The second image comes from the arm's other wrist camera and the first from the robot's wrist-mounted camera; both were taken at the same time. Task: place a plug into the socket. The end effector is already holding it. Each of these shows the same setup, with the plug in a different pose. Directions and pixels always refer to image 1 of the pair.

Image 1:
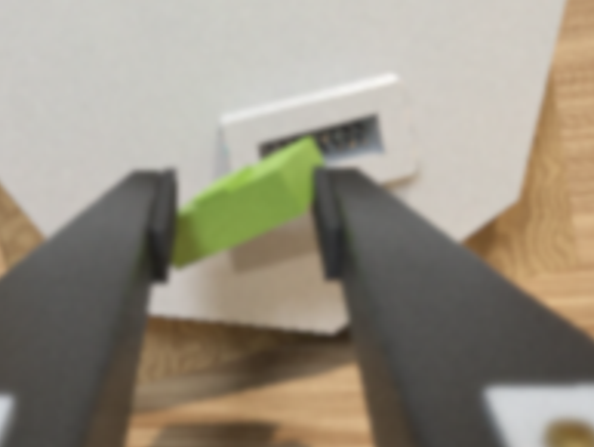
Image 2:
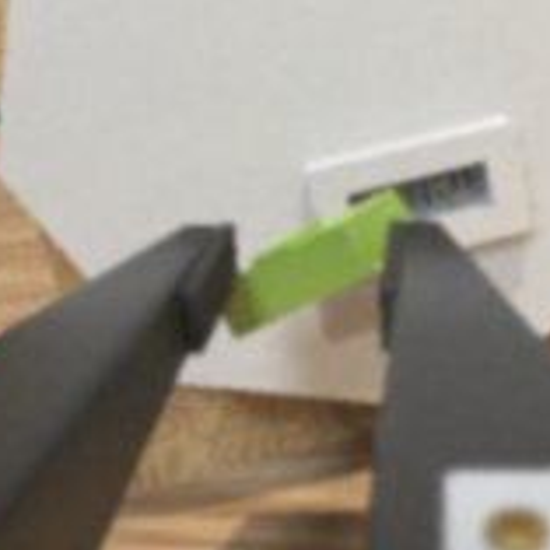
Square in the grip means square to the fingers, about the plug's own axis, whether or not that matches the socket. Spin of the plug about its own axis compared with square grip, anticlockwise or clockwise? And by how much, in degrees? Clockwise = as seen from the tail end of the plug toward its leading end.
anticlockwise, 30 degrees
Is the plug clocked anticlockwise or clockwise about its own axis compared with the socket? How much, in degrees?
anticlockwise, 18 degrees
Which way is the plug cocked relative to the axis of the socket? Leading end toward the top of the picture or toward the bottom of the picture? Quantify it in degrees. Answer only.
up, 3 degrees
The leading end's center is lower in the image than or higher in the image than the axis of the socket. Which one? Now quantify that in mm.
lower, 2 mm
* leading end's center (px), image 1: (265, 182)
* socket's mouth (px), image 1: (321, 148)

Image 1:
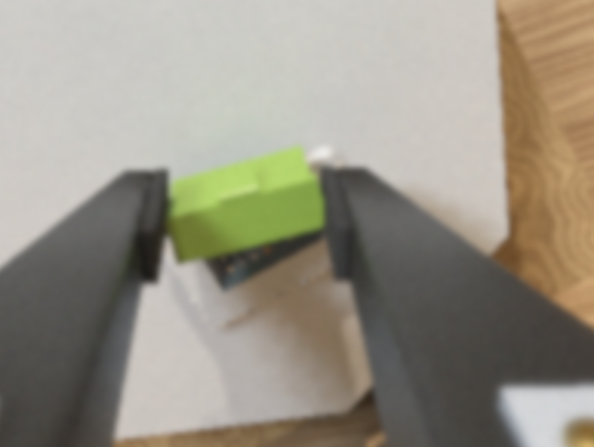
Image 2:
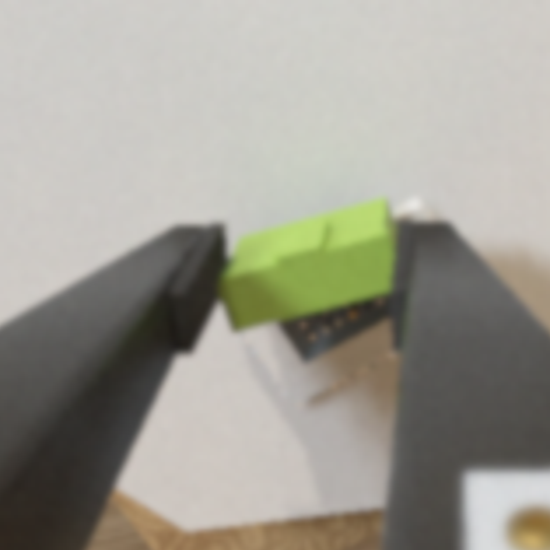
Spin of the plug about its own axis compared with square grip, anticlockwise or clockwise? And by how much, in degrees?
anticlockwise, 15 degrees
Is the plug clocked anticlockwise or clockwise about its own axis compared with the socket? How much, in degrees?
clockwise, 15 degrees
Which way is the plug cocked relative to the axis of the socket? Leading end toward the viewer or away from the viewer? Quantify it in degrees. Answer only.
away, 1 degree
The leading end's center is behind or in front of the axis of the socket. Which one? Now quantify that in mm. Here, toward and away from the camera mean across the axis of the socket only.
in front, 12 mm
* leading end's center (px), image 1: (242, 182)
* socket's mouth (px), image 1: (269, 244)

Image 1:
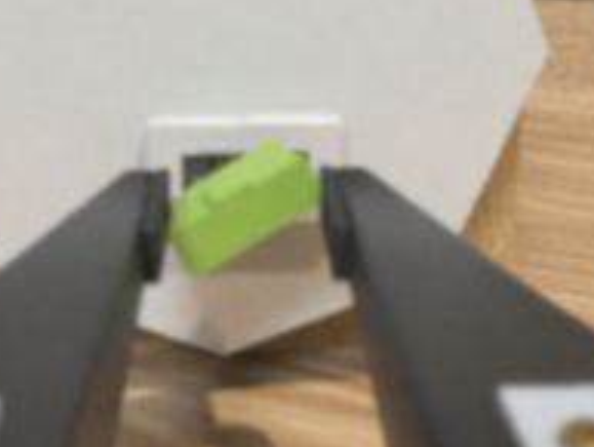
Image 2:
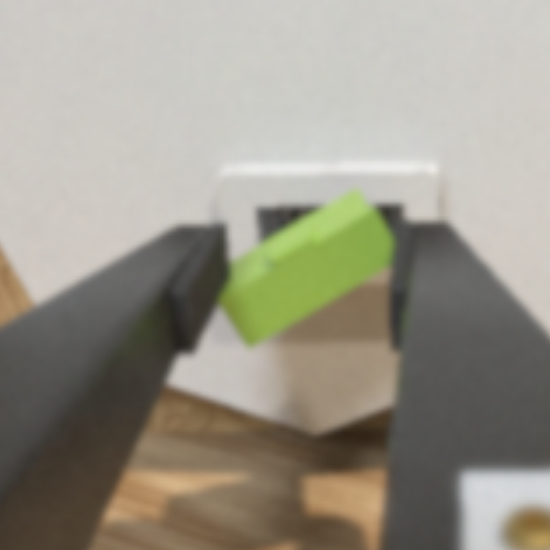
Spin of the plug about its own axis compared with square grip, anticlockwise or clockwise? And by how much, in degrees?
anticlockwise, 28 degrees
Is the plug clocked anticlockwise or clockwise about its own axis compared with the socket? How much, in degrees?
anticlockwise, 28 degrees
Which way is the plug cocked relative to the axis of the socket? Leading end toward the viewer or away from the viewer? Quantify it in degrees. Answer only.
away, 6 degrees
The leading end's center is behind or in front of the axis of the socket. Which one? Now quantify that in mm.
in front, 1 mm
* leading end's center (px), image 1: (228, 188)
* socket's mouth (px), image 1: (245, 173)

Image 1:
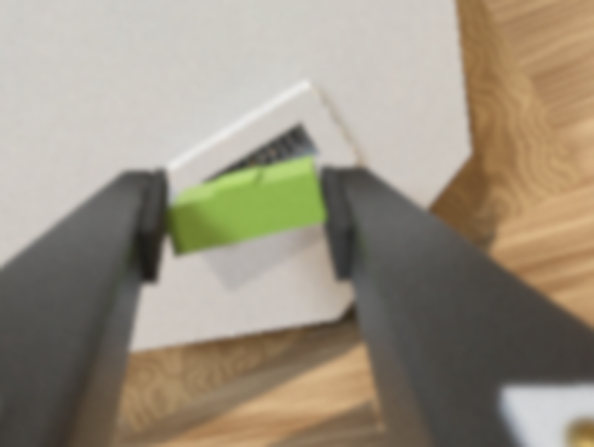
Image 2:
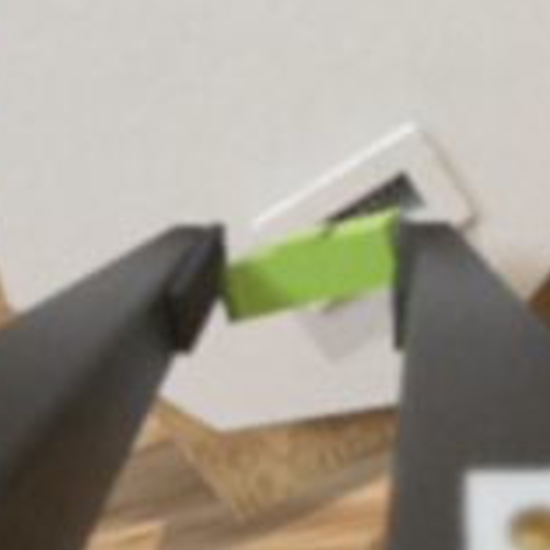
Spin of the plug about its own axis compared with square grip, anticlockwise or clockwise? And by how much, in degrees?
anticlockwise, 14 degrees
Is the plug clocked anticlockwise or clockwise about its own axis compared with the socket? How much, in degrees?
clockwise, 17 degrees
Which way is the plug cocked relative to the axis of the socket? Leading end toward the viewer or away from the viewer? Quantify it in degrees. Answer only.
away, 10 degrees
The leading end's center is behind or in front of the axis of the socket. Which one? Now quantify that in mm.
in front, 5 mm
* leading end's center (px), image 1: (254, 192)
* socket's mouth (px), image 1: (261, 168)

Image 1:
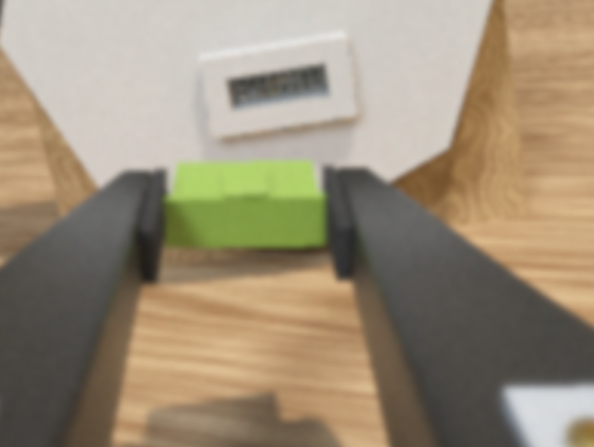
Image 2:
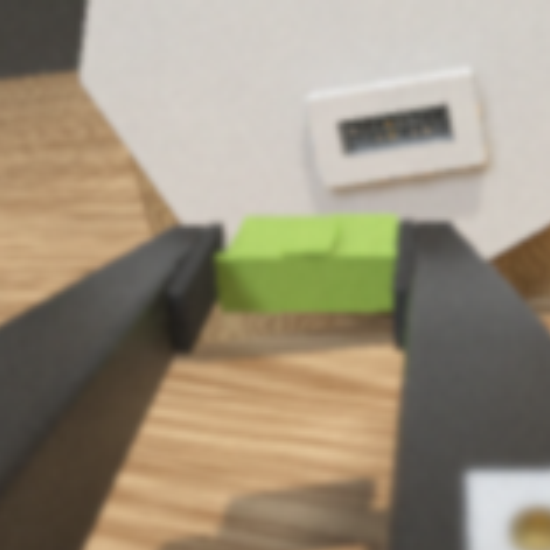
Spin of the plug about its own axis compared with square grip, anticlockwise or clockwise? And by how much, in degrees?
0 degrees
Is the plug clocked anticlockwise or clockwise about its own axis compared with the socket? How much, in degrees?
clockwise, 9 degrees
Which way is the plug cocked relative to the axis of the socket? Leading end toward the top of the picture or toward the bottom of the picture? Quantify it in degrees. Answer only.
up, 2 degrees
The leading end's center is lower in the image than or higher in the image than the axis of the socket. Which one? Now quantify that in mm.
lower, 3 mm
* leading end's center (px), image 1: (244, 181)
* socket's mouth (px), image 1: (278, 87)
